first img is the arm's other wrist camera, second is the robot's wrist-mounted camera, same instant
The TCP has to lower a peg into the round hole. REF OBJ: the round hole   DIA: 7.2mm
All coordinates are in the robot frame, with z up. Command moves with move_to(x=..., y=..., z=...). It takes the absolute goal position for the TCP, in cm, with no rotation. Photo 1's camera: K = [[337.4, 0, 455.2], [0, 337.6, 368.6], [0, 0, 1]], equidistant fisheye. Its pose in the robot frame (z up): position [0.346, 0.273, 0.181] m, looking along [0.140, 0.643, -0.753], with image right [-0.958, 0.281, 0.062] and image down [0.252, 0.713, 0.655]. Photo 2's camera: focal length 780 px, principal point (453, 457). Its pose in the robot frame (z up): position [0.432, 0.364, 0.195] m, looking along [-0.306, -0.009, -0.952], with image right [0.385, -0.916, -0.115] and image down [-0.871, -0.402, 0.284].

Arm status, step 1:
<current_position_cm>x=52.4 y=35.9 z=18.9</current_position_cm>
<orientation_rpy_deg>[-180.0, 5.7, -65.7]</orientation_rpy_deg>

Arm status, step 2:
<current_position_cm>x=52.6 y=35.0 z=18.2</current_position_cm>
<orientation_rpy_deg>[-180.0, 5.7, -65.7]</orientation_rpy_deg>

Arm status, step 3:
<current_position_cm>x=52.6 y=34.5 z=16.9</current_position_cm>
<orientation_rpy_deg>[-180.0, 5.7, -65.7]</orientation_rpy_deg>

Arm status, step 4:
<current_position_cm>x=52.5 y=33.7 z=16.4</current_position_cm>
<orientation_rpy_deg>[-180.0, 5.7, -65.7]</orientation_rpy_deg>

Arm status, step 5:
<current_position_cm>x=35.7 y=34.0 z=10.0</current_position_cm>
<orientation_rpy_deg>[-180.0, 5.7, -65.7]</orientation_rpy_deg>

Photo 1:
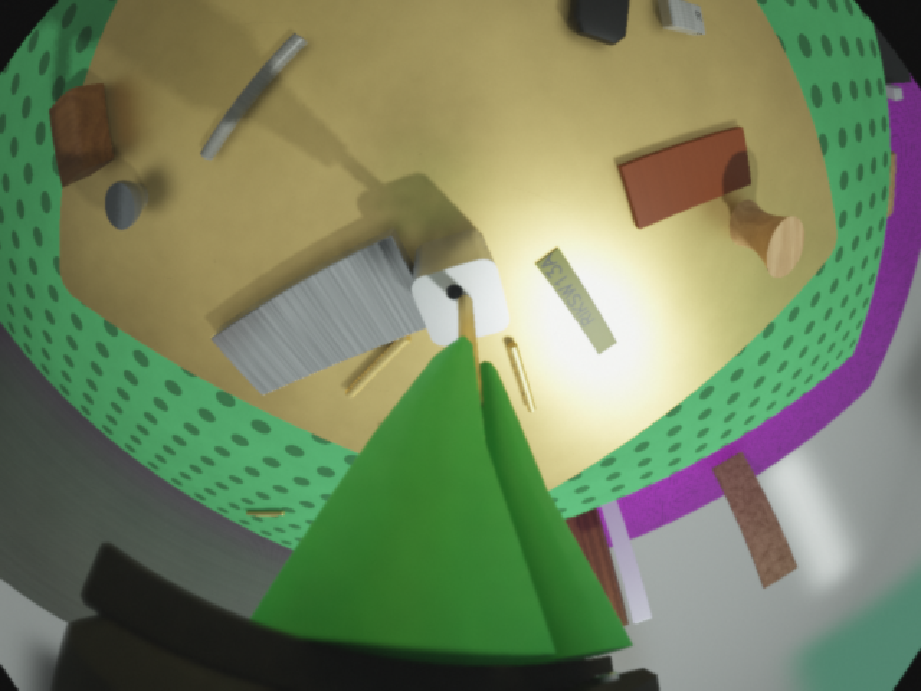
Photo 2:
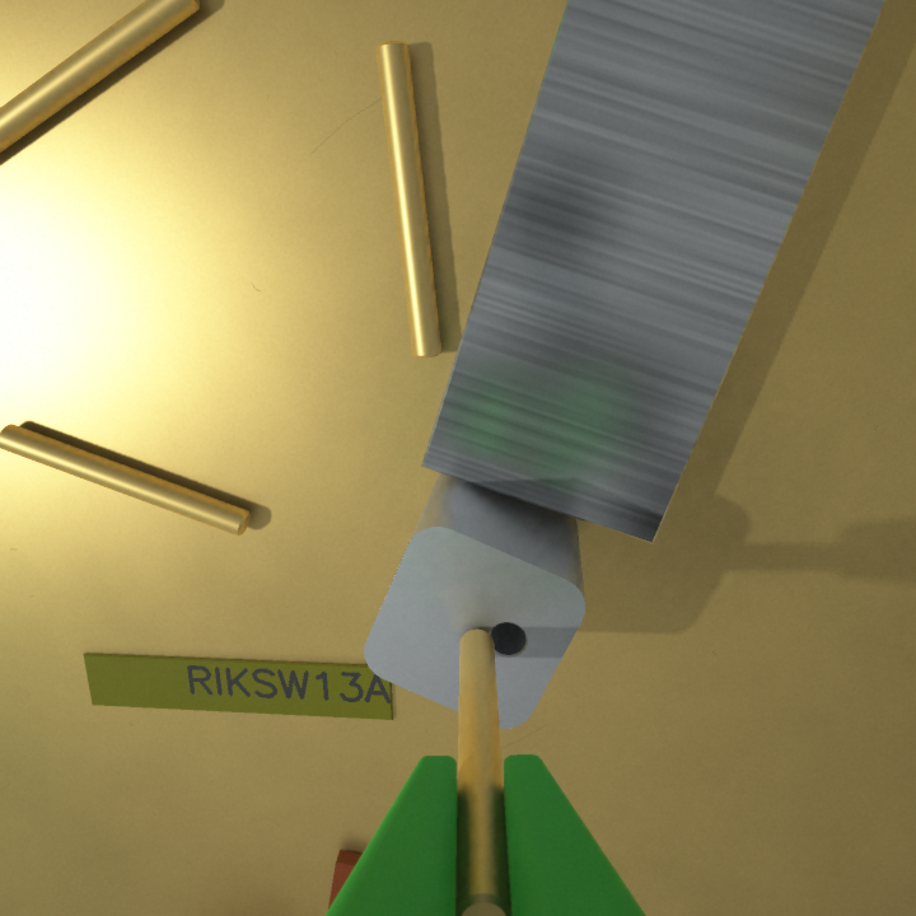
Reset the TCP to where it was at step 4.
move_to(x=52.5, y=33.7, z=16.4)
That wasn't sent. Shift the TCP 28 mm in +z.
move_to(x=35.7, y=34.0, z=12.8)
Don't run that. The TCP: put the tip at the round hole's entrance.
move_to(x=36.0, y=33.5, z=10.0)
